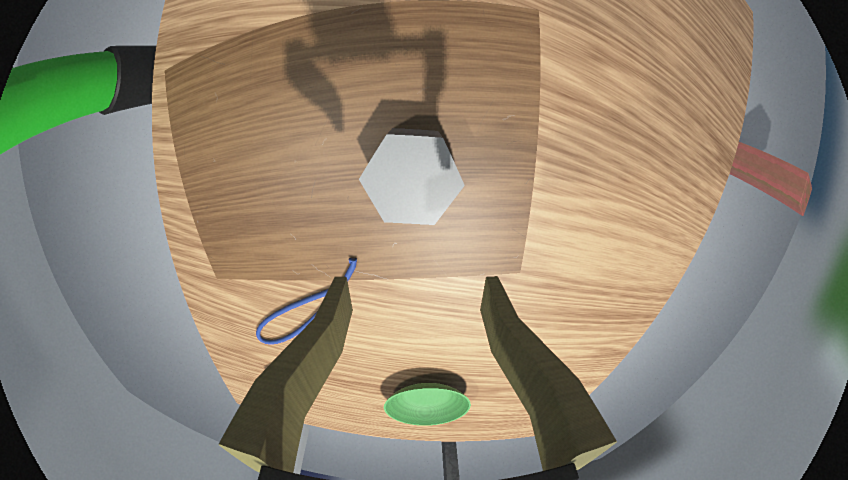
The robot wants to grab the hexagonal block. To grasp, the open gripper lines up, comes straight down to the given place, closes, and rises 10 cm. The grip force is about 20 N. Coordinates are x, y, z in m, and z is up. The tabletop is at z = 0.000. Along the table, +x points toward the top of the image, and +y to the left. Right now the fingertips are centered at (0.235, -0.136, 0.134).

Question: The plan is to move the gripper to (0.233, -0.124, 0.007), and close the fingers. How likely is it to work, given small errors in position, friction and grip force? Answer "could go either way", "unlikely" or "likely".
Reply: could go either way

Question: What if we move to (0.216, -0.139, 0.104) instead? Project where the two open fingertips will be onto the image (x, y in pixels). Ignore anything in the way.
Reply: (369, 285) and (475, 285)

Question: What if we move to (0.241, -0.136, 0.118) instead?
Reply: (354, 264) and (477, 264)

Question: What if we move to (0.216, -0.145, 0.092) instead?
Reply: (381, 274) and (480, 274)

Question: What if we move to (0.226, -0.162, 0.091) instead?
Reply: (407, 260) and (507, 260)
